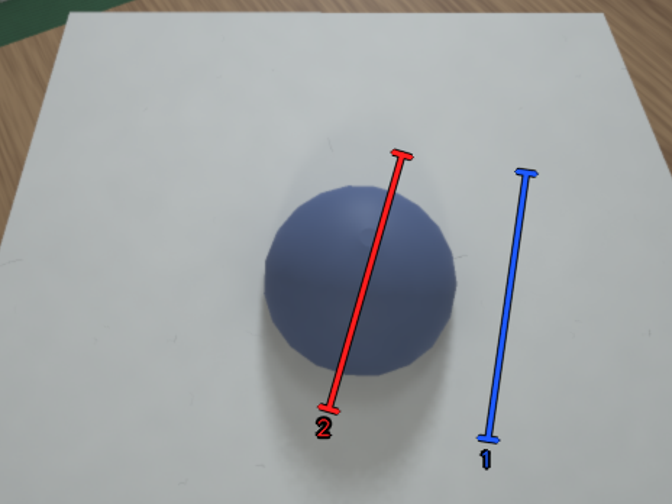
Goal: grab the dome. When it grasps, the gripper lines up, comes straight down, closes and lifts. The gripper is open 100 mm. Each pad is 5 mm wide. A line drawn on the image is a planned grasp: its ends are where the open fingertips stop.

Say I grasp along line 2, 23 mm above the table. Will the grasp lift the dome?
No
